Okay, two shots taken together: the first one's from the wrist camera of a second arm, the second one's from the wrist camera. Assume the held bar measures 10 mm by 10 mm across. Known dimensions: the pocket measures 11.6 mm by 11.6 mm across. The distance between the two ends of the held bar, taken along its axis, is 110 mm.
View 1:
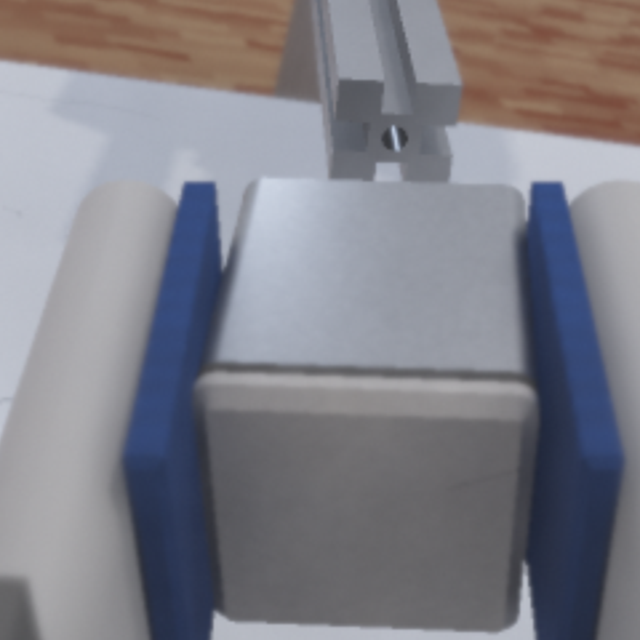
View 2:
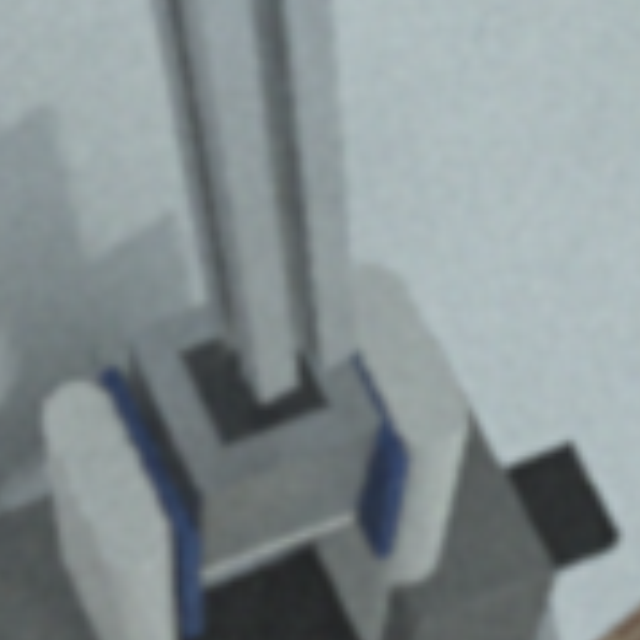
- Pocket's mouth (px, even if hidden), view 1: (383, 298)
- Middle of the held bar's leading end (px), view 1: (394, 138)
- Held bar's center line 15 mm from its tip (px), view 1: (380, 64)
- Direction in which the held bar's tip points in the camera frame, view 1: [0.07, 0.59, -0.80]
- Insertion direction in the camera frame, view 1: [-0.06, 0.62, -0.79]
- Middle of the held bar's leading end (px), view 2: (283, 336)
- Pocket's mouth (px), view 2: (253, 379)
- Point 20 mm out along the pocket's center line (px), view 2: (267, 285)
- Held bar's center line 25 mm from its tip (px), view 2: (267, 211)
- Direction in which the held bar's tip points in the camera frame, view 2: [0.23, 0.31, 0.92]
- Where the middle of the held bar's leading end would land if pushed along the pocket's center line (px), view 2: (270, 413)
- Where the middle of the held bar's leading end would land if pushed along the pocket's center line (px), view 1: (384, 251)
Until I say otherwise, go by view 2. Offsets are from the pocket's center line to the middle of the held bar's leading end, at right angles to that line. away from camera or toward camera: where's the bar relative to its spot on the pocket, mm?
toward camera, 3.4 mm
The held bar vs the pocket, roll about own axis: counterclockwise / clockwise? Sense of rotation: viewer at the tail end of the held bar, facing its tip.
Counterclockwise
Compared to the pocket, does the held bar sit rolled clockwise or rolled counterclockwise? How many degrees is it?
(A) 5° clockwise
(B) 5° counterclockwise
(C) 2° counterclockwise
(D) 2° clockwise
B
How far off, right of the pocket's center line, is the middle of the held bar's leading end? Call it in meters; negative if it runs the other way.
0.0022
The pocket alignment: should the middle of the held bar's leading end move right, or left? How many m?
0.0022 m left
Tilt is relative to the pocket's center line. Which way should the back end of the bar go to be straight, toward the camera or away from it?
Away from the camera, by 3°.
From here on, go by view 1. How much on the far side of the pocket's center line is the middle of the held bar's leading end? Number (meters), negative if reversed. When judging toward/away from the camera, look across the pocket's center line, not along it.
-0.0041
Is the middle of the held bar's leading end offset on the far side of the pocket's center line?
No
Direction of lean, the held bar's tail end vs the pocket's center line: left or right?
Left
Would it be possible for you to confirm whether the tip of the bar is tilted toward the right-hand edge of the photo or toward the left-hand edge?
It is tilted toward the right-hand edge.
